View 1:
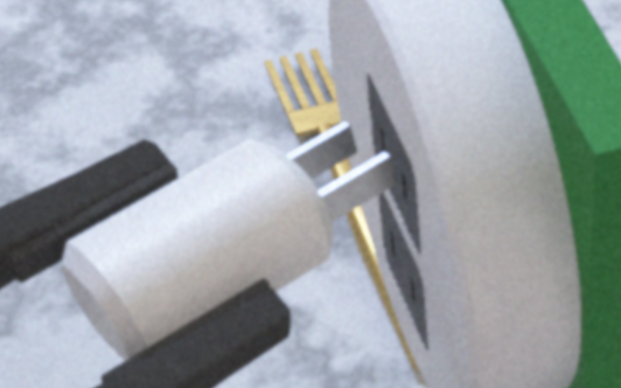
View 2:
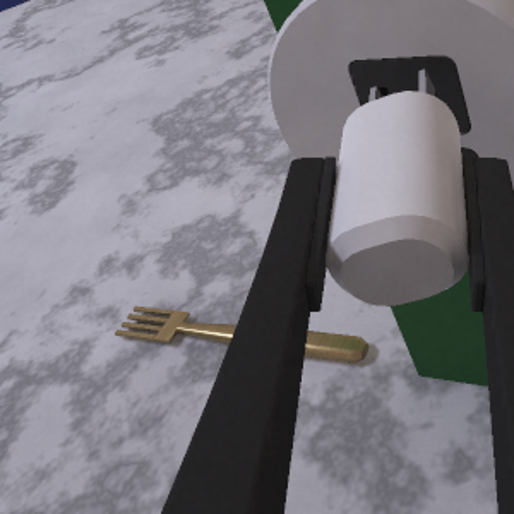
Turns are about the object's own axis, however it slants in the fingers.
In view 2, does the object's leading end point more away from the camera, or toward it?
Away
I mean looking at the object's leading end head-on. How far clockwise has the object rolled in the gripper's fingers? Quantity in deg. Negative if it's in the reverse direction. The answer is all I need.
23
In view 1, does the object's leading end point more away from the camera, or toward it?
Away
